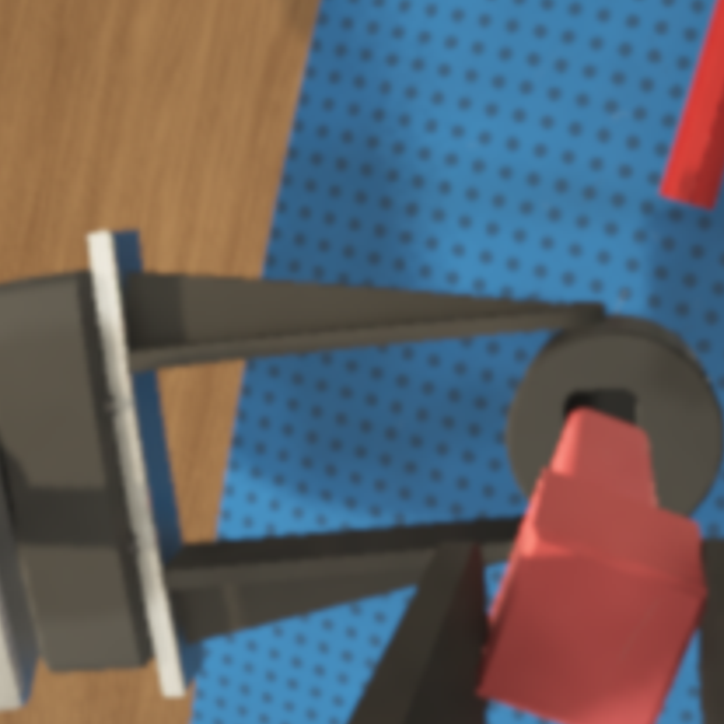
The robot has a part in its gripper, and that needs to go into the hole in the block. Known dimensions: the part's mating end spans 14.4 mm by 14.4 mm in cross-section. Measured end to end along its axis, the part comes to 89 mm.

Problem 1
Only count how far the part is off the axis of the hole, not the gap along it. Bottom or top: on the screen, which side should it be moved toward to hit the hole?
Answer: bottom

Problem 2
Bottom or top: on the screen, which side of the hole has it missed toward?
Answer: top

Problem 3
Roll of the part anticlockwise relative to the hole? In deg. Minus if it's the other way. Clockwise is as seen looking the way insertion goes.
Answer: -22

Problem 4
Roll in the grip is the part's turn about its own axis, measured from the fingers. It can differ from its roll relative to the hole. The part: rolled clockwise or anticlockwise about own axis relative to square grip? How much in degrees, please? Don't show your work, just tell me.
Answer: 22° clockwise

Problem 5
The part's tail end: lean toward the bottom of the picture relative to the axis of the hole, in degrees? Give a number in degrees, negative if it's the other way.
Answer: 0

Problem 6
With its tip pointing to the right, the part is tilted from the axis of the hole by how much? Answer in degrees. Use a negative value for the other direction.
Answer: 0
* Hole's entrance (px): [601, 426]
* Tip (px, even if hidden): [599, 455]
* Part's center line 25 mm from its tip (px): [597, 491]
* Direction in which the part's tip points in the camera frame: [0.04, -0.25, 0.97]

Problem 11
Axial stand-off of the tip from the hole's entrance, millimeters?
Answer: Can't tell exactly from nearly end-on: probably 38 to 65 mm. A look from the side would settle it.
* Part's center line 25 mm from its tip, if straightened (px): [597, 491]
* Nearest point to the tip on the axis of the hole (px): [599, 481]
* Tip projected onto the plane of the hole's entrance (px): [602, 405]
